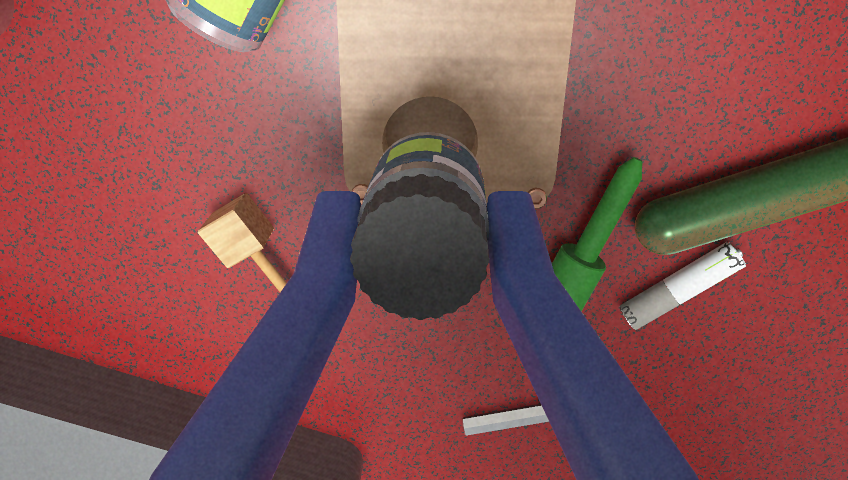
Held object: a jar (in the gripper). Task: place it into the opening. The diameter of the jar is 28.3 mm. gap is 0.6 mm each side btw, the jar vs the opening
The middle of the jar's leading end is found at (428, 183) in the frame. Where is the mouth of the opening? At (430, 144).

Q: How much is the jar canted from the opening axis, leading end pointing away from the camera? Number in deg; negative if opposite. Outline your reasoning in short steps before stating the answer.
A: Leading end at (428, 183)
30 mm back along its center line: (422, 229)
If it were straight, that would be at (426, 234)
The difference has a component of 4.6 px toward the camera
At about 4.19 px/mm, that's 4.6 / 4.19 = 1.1 mm
Its tail end leans asin(1.1 / 30) = 2° that way, so its leading end points away from the camera
Final answer: +2
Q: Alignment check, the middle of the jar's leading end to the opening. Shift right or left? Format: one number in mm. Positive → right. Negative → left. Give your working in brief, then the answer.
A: Leading end at (428, 183), opening at (430, 144)
Gap along the axis ≈ 34.3 mm
Pushed straight in, it lands at (430, 143)
Its miss has a component of 0.1 px left
Scale that way ≈ 3.25 px/mm
Offset = 0.1 / 3.25 = 0.0 mm
Final answer: 0.0
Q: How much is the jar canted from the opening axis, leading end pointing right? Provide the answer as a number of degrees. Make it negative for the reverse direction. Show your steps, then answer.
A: Leading end at (428, 183)
30 mm back along its center line: (422, 229)
If it were straight, that would be at (426, 234)
The difference has a component of 3.7 px left
At about 4.65 px/mm, that's 3.7 / 4.65 = 0.8 mm
Its tail end leans asin(0.8 / 30) = 2° that way, so its leading end points right
Final answer: +2
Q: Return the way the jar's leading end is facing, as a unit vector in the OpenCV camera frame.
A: [0.05, -0.41, 0.91]
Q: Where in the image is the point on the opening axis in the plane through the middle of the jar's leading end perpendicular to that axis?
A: (428, 185)
